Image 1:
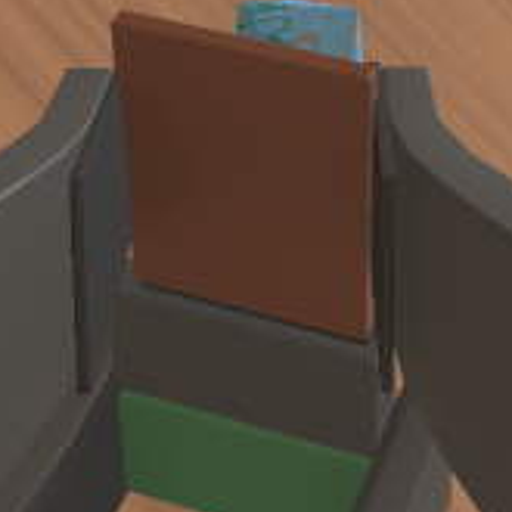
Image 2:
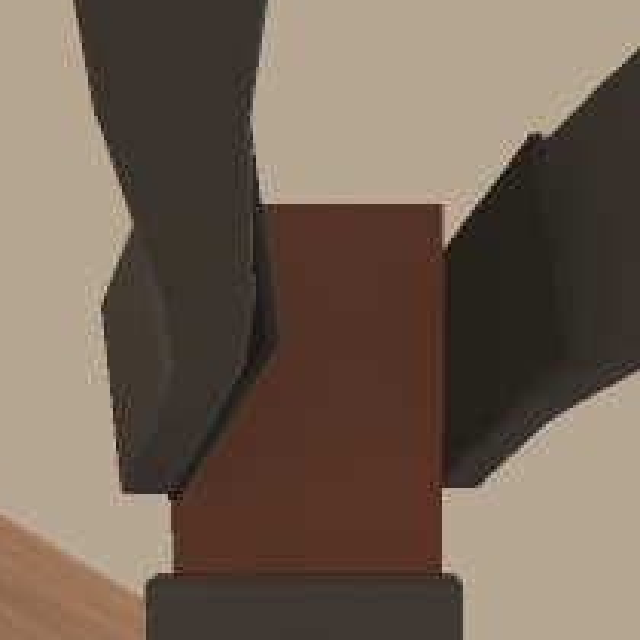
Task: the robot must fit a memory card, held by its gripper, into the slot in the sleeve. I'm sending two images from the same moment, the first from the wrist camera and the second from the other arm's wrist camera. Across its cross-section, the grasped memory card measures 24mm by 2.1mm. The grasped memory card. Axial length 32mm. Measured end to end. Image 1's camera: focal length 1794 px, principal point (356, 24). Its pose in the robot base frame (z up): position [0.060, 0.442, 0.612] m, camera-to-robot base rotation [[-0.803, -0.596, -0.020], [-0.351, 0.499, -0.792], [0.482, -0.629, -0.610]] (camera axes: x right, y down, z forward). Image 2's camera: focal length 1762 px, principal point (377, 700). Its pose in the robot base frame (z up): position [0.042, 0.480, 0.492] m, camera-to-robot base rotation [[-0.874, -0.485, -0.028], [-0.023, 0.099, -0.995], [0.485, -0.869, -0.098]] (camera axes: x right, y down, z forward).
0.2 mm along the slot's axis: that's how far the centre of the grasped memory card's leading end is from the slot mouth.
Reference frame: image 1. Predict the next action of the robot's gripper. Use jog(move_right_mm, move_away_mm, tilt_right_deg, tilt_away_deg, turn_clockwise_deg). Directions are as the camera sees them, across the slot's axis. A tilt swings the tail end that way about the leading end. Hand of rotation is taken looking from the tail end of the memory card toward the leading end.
jog(-0.2, 0.1, 0, 0, 0)
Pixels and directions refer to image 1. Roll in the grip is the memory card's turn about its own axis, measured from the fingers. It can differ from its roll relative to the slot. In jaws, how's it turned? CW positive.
+20°
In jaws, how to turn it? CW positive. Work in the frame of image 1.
-20°
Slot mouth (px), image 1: (250, 304)
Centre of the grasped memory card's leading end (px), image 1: (252, 303)
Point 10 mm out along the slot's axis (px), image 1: (247, 229)
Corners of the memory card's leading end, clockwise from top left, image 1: (144, 266), (372, 327), (365, 342), (135, 281)
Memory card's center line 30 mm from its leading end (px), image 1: (242, 60)
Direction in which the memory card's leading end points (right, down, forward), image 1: [-0.01, 0.80, 0.60]
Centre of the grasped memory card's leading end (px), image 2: (307, 574)
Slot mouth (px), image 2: (305, 576)
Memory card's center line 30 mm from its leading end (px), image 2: (304, 229)
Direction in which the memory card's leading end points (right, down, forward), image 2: [0.00, 0.98, 0.18]
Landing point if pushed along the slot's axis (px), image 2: (307, 576)
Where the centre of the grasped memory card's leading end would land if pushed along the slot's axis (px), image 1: (252, 304)
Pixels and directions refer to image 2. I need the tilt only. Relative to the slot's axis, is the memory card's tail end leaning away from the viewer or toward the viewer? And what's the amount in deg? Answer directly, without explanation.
0°
